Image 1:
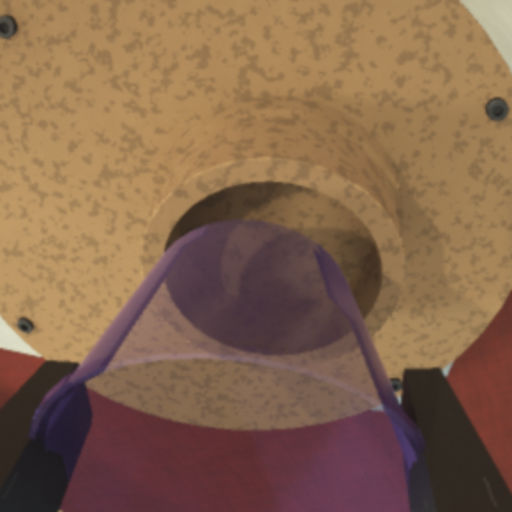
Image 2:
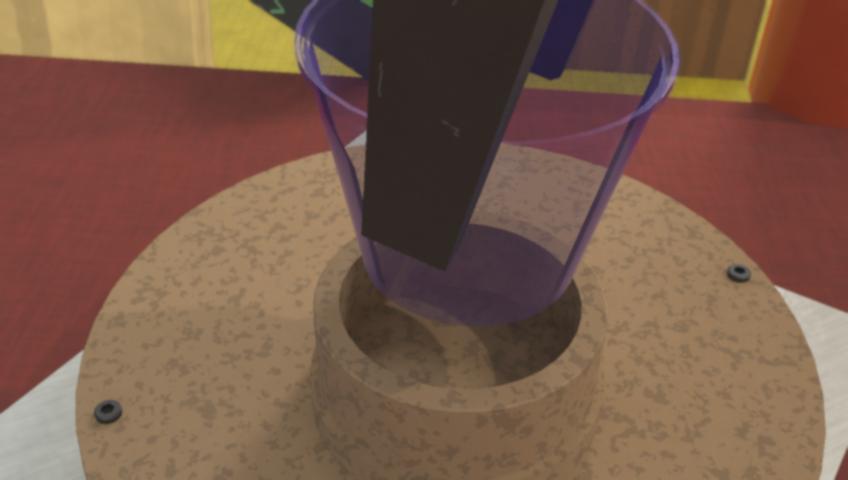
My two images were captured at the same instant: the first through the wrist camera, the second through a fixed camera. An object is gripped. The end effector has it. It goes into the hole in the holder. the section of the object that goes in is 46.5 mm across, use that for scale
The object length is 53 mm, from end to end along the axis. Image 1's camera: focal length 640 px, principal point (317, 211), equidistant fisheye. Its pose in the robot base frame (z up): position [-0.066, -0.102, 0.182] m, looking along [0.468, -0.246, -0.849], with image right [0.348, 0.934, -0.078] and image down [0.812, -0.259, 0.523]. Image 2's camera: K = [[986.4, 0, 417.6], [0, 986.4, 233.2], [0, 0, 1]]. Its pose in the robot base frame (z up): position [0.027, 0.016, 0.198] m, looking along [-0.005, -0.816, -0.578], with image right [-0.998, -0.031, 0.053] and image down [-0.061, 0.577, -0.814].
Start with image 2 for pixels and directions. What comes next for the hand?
Shift the object 4 mm closer to the camera. Then slide it straight in.

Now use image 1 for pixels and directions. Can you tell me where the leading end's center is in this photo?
(249, 305)

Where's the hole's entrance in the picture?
(271, 277)

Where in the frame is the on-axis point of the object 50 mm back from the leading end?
(228, 485)

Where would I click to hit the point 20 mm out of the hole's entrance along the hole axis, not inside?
(266, 334)

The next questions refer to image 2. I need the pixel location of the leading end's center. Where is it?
(468, 250)

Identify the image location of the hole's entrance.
(460, 298)

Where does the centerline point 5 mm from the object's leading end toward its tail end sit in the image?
(470, 233)

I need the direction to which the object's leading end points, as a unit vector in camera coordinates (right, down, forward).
[-0.03, 0.76, 0.64]

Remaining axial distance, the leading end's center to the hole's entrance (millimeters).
10 mm

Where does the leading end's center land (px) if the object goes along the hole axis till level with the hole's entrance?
(466, 285)

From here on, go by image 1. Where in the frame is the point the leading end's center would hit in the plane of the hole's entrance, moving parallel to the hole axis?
(252, 277)
